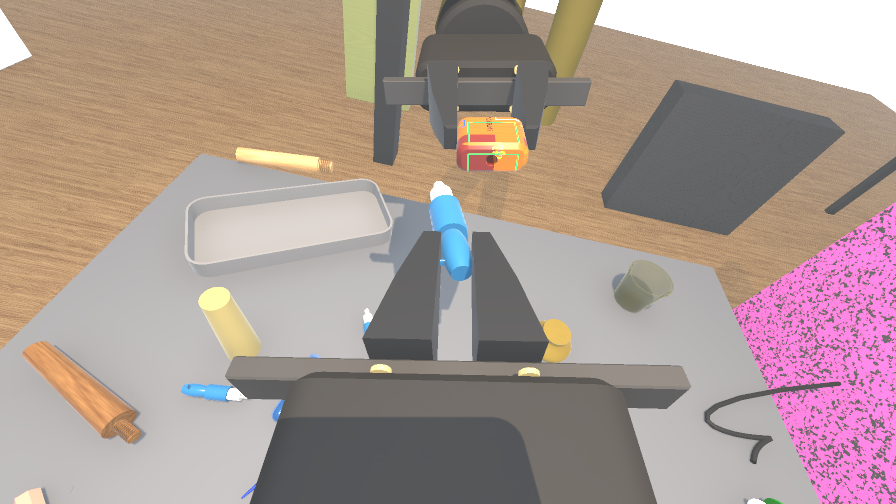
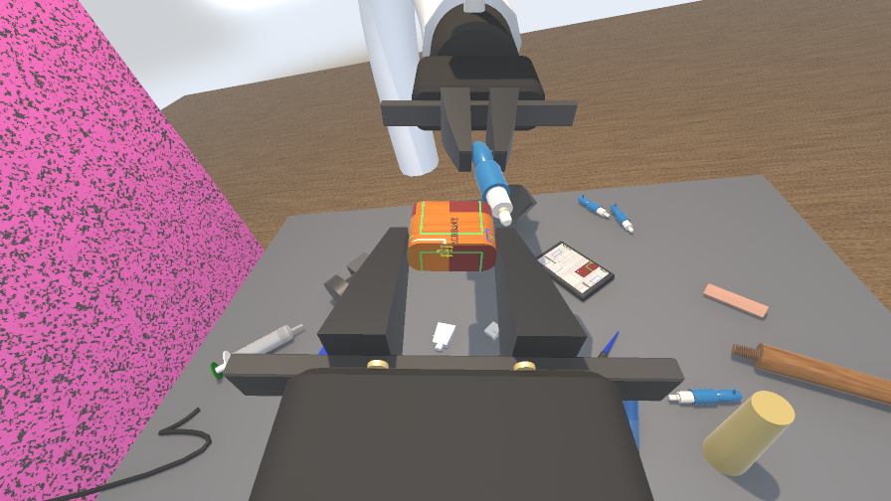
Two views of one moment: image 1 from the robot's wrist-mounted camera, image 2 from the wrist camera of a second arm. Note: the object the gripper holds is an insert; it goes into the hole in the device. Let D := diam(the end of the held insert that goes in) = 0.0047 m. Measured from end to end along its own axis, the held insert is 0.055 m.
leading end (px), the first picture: (438, 184)
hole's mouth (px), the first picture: (491, 160)
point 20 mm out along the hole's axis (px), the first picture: (494, 188)
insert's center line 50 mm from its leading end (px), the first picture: (458, 263)
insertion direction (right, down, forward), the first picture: [0.03, -0.72, 0.69]
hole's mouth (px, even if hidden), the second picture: (452, 212)
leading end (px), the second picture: (507, 223)
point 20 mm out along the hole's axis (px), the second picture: (452, 181)
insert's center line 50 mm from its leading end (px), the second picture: (479, 152)
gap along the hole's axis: 4.3 mm
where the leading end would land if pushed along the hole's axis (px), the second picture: (508, 230)
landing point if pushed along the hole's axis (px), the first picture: (438, 178)

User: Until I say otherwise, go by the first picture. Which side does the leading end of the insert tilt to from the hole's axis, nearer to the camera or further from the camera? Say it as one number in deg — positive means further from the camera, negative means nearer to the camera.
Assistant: +3

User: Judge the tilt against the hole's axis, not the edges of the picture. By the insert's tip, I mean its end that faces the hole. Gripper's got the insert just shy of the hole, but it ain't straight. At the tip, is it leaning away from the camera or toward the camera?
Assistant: Away

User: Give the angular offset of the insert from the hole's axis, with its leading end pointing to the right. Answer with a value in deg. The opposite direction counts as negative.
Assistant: -11

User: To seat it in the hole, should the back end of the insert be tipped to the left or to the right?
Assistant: left

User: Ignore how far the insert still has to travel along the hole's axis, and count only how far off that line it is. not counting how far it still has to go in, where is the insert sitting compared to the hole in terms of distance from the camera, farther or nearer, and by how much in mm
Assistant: farther, 8.6 mm

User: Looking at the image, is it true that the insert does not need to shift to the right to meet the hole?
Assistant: No

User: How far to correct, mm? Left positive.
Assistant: -22.9 mm
